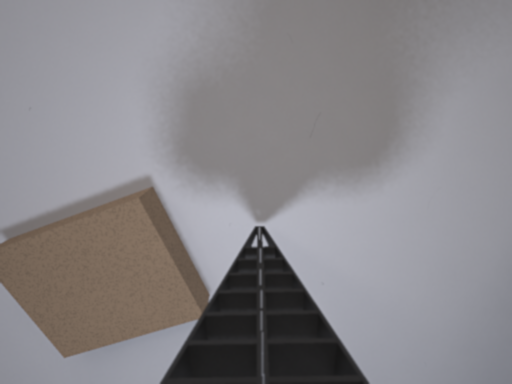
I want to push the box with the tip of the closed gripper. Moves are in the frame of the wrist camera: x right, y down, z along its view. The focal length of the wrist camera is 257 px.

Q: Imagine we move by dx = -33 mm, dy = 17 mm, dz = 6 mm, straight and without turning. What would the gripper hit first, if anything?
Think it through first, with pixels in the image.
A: Path of the gripper's tip: (259, 229) to (214, 251)
Height above the table: 11 mm to 11 mm
Nothing is in the way.
Answer: Nothing

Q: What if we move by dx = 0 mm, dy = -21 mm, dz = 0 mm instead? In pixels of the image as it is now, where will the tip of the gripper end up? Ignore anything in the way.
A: (259, 200)

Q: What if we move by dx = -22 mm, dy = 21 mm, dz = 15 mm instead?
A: (231, 253)

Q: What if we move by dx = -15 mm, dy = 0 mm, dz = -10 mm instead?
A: (236, 231)

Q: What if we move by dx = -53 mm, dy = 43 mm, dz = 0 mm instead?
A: (185, 289)
